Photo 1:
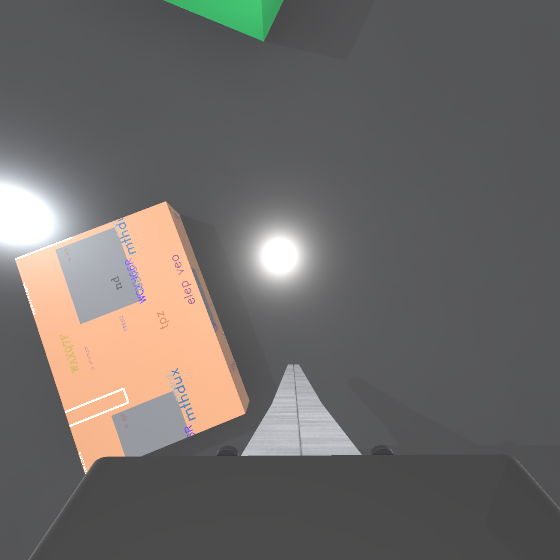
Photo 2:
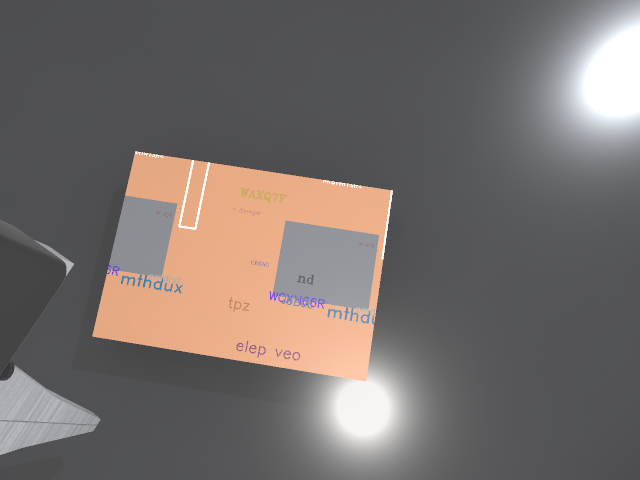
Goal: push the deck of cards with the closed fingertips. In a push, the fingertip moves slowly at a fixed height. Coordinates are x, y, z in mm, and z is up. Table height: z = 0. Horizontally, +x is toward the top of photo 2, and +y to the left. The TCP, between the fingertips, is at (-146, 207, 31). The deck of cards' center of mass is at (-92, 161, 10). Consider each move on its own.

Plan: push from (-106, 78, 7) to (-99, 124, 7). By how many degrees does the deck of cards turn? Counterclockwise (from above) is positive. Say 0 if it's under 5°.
0

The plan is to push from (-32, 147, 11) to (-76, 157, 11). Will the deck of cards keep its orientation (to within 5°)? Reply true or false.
true

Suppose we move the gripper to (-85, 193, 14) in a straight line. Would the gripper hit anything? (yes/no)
yes

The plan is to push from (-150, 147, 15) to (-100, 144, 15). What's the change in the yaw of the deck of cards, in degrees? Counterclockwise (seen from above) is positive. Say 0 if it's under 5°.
20

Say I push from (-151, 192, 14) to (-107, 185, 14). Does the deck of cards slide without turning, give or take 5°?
No

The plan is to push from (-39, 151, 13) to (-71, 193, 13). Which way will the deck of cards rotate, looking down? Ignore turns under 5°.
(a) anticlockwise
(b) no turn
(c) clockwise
a

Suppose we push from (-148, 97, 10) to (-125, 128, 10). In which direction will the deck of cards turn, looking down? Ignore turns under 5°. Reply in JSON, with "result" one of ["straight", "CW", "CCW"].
{"result": "straight"}

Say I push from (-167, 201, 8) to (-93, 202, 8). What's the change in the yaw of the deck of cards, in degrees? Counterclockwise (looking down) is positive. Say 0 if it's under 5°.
-26

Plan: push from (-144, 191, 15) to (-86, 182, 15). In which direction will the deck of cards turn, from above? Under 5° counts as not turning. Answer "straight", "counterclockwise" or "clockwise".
clockwise

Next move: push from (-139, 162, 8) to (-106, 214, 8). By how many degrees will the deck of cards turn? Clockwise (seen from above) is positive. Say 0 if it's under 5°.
15

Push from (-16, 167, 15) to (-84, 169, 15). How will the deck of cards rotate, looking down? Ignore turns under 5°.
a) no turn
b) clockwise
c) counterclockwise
c

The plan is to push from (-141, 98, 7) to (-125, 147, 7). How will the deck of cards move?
It slides, and turns clockwise by about 20° (seen from above).

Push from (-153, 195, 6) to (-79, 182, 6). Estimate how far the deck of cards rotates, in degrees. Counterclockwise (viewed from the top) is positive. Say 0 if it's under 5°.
-39

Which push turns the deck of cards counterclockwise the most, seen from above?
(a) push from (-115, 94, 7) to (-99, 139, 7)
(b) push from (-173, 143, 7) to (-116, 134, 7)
(b)
